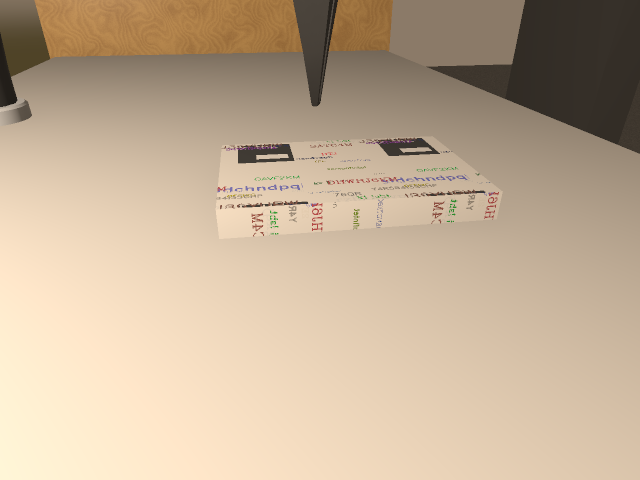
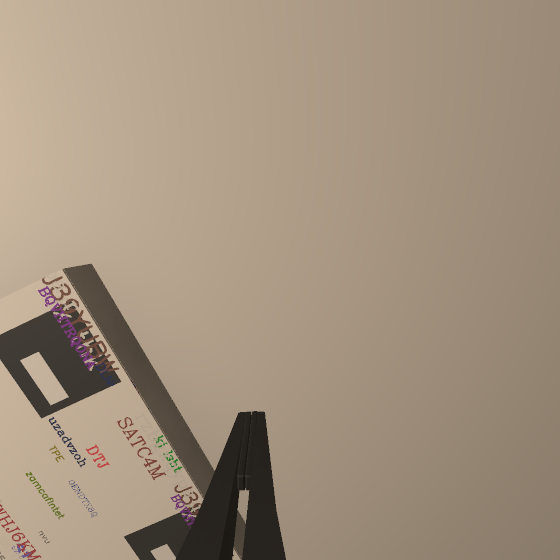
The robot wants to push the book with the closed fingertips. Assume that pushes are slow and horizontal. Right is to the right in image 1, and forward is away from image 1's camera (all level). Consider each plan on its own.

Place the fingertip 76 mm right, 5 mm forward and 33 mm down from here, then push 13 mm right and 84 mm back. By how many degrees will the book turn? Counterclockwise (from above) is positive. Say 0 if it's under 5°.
-15

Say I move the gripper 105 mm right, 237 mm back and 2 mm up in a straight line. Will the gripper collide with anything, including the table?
No.

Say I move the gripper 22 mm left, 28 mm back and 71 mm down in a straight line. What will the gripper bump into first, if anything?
The table
